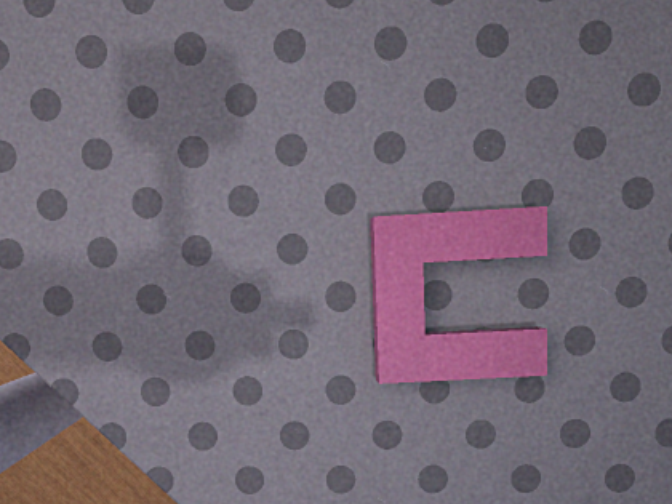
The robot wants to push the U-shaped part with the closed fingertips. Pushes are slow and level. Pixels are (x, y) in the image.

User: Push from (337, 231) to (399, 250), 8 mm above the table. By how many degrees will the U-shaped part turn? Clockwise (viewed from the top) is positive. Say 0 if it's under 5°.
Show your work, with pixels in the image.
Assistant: In the image, it goes mostly right.
The center of mass is at (447, 297).
The push's line passes above the center of mass.
Pushing right, above the center of mass, turns it clockwise.
Answer: 13
